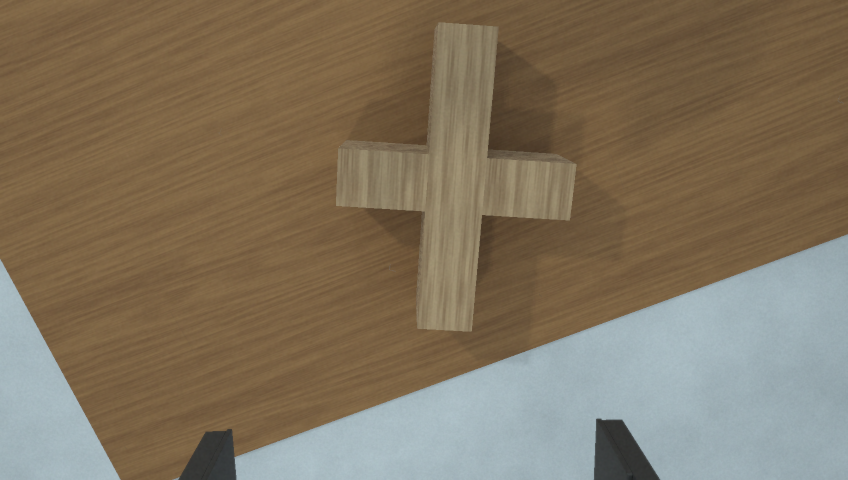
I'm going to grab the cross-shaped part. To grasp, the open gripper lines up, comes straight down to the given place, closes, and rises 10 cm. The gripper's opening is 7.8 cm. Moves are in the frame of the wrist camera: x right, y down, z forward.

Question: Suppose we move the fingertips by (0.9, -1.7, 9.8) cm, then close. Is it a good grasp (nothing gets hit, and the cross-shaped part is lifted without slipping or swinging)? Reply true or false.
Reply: false
